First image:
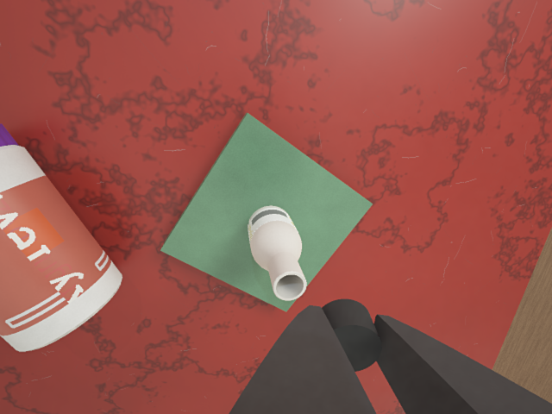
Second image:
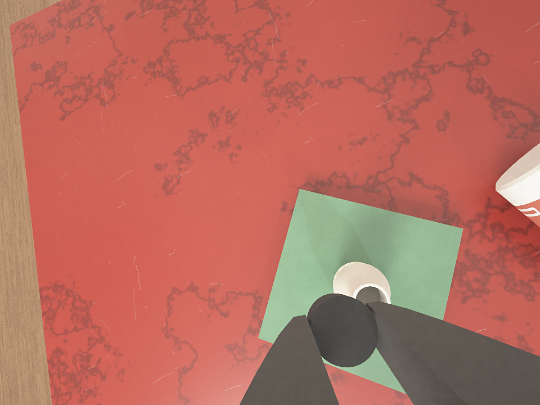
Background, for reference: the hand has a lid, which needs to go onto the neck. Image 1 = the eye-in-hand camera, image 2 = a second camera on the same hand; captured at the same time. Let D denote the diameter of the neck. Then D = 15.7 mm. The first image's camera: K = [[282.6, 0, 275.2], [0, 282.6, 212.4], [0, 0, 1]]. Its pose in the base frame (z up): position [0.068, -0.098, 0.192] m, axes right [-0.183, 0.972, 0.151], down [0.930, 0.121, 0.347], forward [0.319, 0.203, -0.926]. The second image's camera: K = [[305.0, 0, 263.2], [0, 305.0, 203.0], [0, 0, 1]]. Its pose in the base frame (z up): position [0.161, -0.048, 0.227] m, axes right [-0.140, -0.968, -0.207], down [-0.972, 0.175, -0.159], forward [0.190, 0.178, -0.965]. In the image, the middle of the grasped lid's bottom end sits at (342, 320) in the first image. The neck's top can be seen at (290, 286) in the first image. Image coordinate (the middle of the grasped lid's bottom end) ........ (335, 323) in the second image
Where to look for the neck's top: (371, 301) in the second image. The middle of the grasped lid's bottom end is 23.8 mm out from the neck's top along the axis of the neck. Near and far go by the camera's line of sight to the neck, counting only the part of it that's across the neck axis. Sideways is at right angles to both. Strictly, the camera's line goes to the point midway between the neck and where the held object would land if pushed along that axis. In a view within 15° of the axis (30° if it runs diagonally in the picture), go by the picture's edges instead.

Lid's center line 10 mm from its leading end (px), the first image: (348, 340)
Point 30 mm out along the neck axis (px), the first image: (306, 336)
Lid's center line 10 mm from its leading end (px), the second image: (341, 328)
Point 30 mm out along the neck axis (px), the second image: (383, 315)
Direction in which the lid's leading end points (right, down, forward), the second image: [0.04, 0.22, 0.97]
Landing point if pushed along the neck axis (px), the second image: (334, 311)
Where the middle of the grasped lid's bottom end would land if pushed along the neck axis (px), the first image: (323, 284)
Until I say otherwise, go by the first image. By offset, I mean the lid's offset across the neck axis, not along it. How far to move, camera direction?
6.6 mm toward the camera.
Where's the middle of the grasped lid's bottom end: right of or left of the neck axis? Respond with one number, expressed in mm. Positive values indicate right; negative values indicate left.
14.6
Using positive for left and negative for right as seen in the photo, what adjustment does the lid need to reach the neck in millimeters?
+14.6 mm
